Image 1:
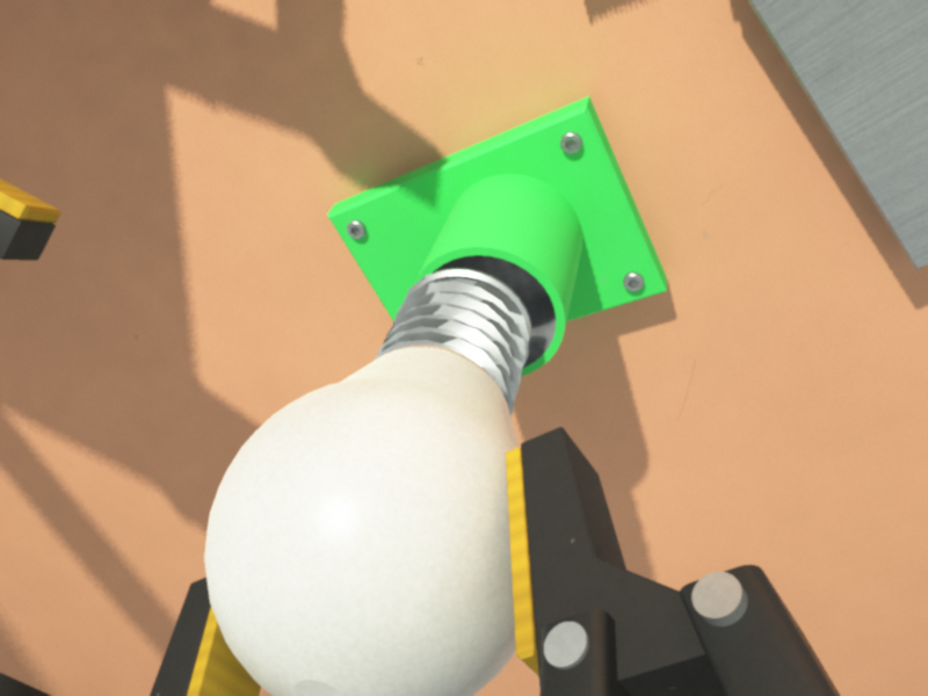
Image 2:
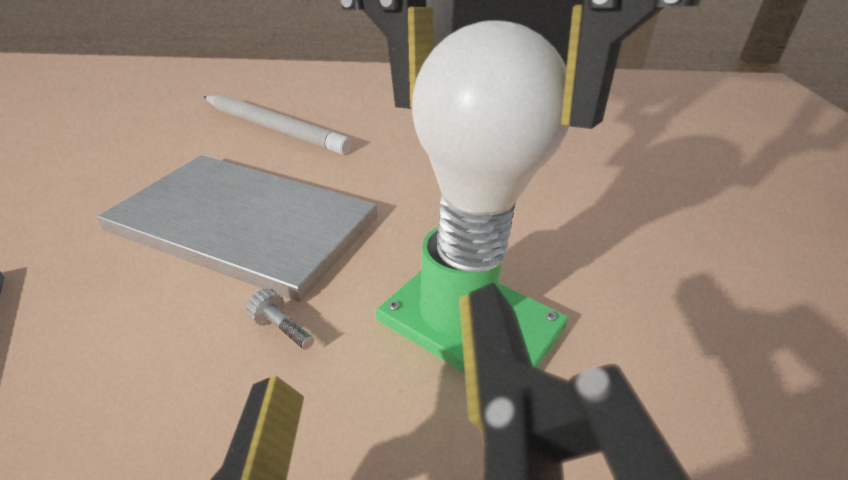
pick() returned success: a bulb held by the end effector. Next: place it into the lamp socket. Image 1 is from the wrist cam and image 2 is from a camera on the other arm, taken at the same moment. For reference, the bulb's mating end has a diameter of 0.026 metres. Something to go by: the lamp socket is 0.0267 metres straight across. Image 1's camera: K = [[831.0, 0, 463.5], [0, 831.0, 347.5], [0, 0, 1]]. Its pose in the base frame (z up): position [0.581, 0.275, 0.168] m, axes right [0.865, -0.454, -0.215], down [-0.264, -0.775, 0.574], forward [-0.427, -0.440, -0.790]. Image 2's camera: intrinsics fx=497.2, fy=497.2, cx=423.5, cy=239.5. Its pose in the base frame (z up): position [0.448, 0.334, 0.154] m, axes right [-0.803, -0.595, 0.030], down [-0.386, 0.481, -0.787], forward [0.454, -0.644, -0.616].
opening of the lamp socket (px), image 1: (486, 317)
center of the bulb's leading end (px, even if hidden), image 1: (467, 322)
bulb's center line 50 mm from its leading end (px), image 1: (391, 517)
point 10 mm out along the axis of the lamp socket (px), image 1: (475, 347)
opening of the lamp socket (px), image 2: (462, 246)
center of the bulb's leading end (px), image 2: (471, 250)
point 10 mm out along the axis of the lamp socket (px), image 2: (464, 225)
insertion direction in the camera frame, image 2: [-0.03, 0.79, 0.62]
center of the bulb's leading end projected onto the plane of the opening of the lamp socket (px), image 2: (470, 251)
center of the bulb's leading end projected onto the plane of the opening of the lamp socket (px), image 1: (468, 321)
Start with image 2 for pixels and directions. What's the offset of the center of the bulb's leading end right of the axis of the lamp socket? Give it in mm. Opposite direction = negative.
3.2
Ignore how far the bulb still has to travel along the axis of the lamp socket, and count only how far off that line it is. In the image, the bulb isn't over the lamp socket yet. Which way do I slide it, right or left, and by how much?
Left, 3.2 mm
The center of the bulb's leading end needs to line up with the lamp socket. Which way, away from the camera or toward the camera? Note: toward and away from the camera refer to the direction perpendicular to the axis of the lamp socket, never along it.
away
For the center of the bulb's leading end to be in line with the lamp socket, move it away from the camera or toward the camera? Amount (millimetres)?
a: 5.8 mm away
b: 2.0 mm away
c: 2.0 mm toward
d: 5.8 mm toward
b
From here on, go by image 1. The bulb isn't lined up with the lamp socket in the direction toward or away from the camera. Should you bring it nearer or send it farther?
Nearer
